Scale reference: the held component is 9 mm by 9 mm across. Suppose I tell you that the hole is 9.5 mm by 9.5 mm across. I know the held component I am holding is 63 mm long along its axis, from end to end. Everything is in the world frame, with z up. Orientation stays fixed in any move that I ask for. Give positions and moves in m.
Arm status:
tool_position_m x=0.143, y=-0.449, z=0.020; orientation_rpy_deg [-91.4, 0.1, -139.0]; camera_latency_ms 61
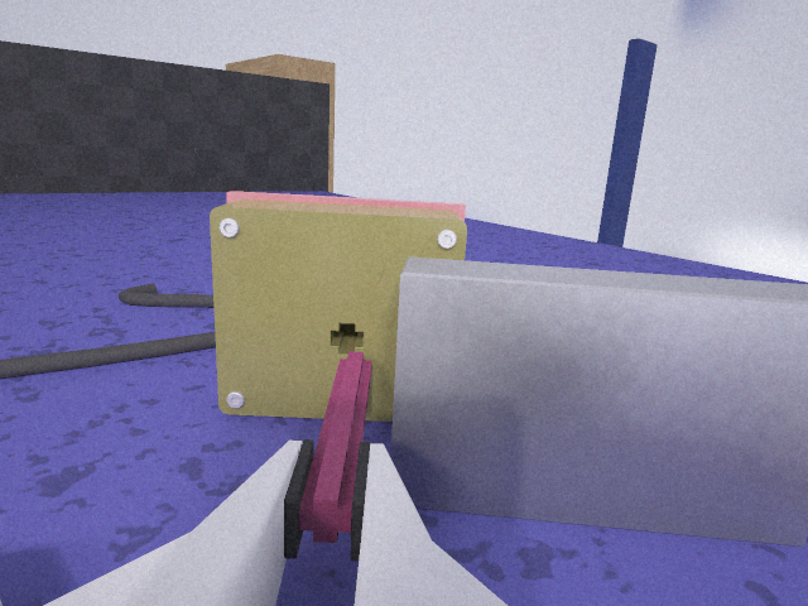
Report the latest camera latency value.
61 ms
